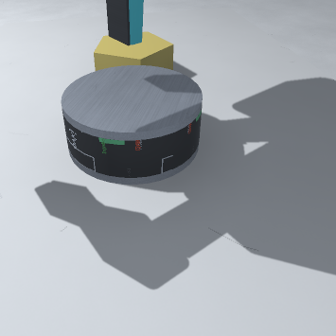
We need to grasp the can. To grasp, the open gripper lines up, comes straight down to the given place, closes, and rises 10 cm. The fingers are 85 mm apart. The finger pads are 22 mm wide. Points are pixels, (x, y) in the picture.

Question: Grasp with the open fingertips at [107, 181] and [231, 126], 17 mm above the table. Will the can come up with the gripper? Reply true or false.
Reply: false
